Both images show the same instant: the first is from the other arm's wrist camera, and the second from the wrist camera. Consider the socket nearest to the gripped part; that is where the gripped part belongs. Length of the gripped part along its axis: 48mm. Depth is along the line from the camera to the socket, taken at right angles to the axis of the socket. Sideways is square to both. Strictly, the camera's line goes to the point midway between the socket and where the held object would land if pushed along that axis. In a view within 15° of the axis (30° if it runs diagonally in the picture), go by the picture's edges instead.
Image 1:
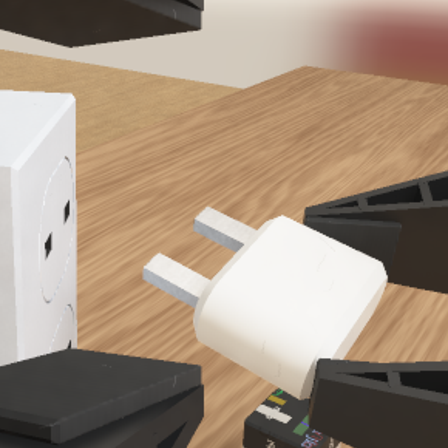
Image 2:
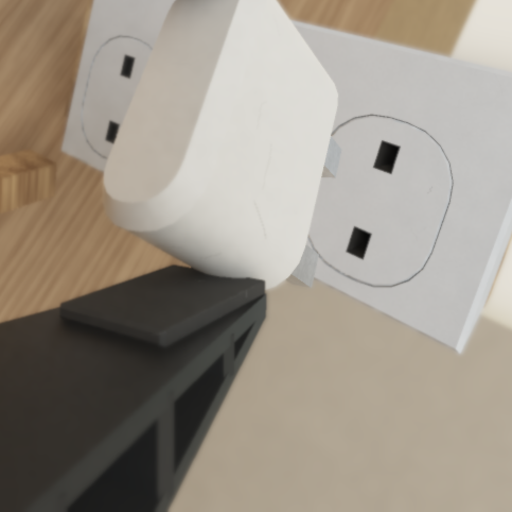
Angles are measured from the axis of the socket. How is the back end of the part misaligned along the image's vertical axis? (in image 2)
Tilted up
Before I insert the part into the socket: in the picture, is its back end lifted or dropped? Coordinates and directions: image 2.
Lifted
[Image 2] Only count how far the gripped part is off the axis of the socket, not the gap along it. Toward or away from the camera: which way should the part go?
Toward the camera
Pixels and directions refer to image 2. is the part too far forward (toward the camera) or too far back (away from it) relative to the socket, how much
too far back, 0.9 mm
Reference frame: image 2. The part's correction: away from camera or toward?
Toward the camera.
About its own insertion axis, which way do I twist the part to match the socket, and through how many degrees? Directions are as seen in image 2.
Clockwise, through 17.8 degrees.
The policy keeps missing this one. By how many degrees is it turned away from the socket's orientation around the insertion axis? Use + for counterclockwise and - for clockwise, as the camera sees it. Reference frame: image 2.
17.8°
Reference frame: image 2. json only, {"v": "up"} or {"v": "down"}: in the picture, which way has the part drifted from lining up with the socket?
{"v": "up"}
